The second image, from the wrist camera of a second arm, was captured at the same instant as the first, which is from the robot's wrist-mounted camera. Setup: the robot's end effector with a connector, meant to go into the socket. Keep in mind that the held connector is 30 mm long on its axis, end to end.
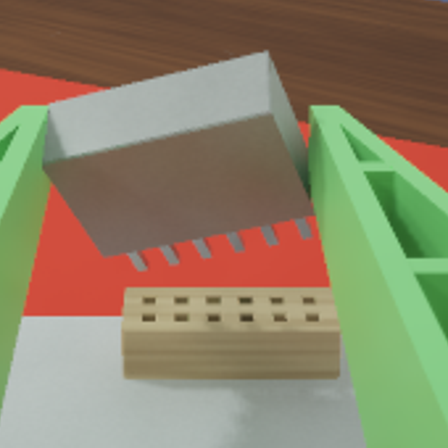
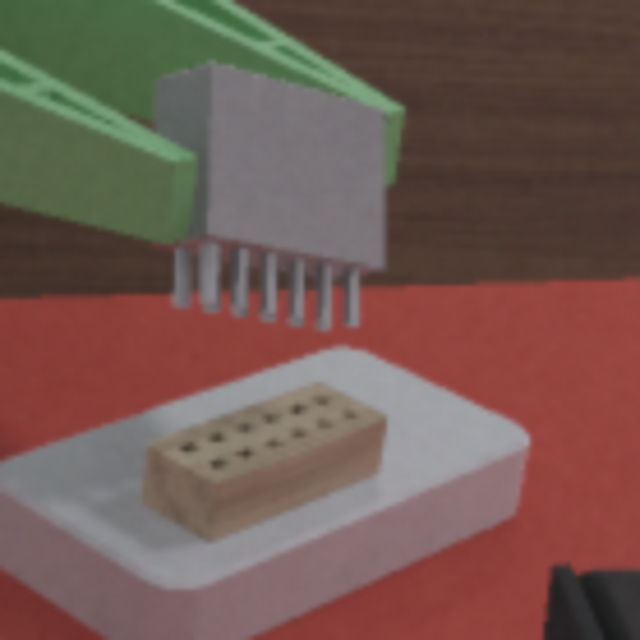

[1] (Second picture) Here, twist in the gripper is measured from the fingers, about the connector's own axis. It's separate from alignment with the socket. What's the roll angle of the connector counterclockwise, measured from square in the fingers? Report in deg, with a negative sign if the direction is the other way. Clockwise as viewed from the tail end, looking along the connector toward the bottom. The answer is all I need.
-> -1
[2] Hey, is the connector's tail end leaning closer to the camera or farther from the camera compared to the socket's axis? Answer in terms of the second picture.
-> farther
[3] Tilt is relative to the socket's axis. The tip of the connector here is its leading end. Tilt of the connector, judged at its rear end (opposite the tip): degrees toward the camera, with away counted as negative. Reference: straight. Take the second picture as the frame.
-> -32°
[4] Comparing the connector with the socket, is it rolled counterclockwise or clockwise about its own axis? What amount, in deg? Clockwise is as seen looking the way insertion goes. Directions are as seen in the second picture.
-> clockwise, 5°
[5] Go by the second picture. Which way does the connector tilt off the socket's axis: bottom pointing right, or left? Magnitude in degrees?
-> right, 6°
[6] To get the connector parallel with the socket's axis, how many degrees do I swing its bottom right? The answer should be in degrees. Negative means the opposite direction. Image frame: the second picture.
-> -6
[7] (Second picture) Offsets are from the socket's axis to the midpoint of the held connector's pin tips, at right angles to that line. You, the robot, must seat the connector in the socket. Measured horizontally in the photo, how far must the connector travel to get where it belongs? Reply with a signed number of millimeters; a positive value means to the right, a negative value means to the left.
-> +2.2 mm
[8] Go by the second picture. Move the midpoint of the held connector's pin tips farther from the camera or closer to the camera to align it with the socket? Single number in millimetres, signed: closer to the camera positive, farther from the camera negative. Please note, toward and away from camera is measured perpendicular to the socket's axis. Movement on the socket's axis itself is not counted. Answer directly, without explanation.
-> 3.6
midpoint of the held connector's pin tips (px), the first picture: [223, 236]
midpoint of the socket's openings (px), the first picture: [230, 307]
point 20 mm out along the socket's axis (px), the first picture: [232, 191]
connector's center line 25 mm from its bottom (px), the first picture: [166, 131]
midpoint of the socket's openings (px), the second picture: [270, 429]
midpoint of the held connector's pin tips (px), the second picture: [268, 316]
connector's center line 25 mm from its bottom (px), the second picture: [271, 130]
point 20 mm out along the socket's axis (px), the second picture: [288, 290]
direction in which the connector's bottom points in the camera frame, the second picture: [-0.03, 0.99, -0.13]
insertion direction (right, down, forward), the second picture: [-0.09, 0.90, 0.42]
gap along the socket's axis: 14.5 mm
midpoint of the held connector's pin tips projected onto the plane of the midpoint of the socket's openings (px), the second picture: [255, 415]
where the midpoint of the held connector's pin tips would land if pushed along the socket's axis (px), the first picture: [222, 321]
